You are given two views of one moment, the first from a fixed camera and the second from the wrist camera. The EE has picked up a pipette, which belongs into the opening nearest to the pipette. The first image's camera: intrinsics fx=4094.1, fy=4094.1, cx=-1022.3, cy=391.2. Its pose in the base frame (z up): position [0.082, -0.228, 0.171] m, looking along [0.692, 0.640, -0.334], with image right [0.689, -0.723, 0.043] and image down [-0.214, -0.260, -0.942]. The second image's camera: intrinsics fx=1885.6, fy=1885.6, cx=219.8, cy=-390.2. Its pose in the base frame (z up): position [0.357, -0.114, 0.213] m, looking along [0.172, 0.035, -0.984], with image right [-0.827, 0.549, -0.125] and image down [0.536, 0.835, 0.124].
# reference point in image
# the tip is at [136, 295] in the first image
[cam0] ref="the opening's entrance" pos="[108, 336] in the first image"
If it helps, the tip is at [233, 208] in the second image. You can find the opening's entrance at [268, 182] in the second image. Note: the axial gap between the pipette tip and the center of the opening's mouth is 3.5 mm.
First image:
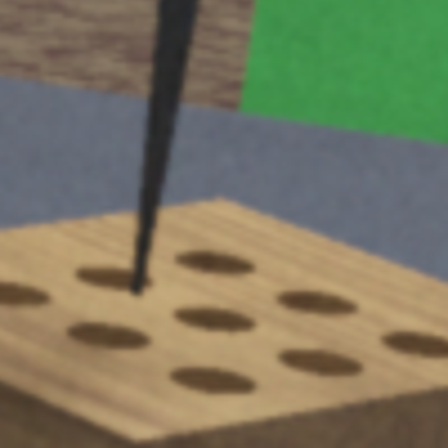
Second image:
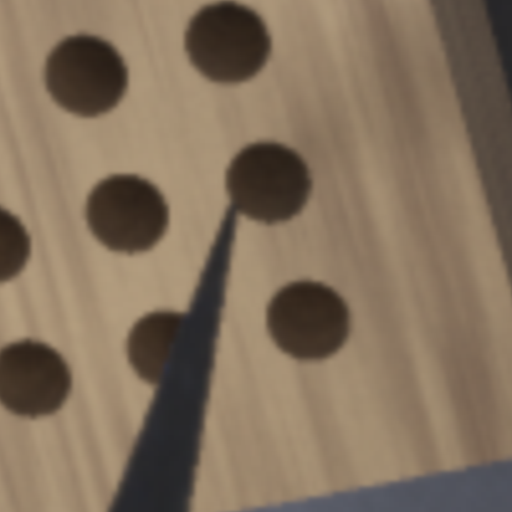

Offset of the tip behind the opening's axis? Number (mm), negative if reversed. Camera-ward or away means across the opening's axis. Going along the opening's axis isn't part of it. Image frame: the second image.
+1.5
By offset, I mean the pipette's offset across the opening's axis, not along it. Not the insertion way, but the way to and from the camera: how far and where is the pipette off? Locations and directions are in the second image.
1.5 mm too far from the camera
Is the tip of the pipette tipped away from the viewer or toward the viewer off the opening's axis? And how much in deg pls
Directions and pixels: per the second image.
0 degrees
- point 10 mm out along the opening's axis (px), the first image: [123, 230]
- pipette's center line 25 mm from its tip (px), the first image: [175, 25]
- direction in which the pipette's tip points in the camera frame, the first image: [-0.04, 0.94, 0.33]
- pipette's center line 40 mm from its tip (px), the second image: [158, 480]
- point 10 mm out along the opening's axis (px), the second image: [255, 234]
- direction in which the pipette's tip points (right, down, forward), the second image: [0.13, -0.12, 0.98]
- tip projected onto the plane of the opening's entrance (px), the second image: [237, 190]
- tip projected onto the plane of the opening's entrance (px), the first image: [130, 332]
